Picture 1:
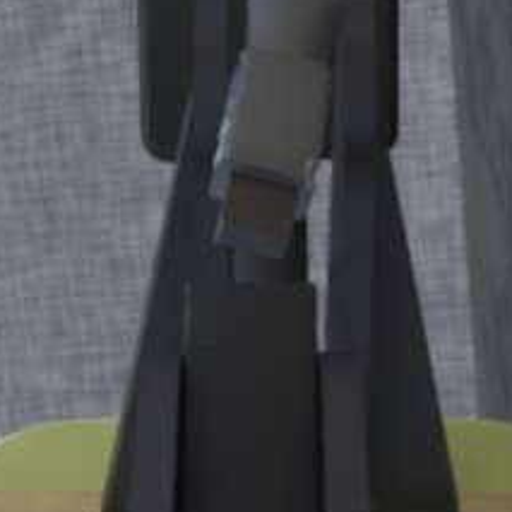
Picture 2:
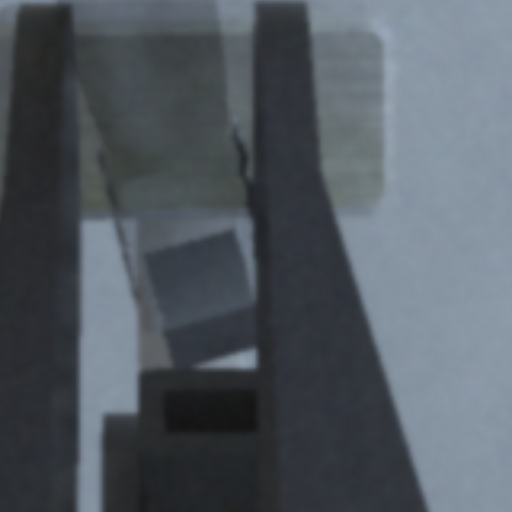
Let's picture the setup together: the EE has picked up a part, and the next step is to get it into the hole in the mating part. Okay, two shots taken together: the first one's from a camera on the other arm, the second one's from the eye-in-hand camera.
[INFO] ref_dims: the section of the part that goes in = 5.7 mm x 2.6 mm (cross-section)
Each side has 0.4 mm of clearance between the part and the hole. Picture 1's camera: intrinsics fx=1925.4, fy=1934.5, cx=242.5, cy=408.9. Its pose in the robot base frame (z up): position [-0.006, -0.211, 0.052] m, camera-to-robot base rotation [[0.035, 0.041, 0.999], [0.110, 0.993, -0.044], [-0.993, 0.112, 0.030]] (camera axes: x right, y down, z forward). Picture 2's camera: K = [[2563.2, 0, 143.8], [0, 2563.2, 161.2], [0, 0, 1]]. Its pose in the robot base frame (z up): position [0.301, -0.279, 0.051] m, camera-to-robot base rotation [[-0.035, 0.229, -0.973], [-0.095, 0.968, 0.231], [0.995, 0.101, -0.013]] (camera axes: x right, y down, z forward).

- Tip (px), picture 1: (252, 241)
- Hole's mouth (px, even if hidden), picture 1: (251, 312)
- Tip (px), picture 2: (213, 344)
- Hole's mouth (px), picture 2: (213, 411)
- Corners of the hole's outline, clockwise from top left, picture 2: (163, 389), (262, 388), (264, 432), (163, 433)
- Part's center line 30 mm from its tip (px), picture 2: (140, 12)
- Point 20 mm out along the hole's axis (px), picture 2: (213, 225)
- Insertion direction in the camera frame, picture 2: [0.02, 0.62, 0.78]
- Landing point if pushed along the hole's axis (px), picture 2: (213, 415)
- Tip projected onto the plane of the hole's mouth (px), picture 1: (251, 315)
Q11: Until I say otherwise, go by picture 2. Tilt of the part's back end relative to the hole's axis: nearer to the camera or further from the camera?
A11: Further
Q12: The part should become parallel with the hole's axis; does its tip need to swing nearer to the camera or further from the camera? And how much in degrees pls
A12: Further, 3°
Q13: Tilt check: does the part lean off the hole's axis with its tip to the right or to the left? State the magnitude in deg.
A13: Right, 8°
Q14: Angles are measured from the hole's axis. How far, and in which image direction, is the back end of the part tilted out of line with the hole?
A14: 8° to the left
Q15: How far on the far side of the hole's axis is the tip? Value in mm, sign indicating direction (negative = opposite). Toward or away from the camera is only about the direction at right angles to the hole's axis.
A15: -0.3
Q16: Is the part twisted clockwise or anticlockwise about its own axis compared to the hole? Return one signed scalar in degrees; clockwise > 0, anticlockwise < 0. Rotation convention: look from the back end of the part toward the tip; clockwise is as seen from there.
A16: -14
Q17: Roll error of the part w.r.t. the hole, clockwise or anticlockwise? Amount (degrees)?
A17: Anticlockwise, 14°
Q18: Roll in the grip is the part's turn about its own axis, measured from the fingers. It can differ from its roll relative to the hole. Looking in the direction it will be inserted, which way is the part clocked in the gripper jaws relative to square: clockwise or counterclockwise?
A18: Counterclockwise
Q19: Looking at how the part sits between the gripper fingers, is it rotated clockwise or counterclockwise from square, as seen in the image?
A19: Counterclockwise
